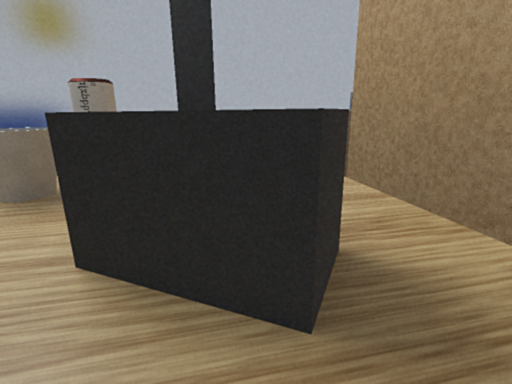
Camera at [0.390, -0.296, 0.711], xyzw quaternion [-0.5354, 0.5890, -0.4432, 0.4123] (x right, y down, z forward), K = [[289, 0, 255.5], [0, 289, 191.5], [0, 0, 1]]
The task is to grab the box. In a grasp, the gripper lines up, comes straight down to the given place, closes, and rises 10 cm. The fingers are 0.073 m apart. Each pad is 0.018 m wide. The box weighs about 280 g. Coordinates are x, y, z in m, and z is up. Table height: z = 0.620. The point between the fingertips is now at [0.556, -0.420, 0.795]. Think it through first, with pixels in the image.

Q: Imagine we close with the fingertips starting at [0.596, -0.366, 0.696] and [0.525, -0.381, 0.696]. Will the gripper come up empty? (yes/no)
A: Open fingertips: [327, 132] and [406, 142]
Their height above the table: 0.076 m
Way in: clear.
The fingers overlap it by 0.016 m from their tips.
They meet a corner or a slope.
That's too steep for friction to hold.
Answer: yes
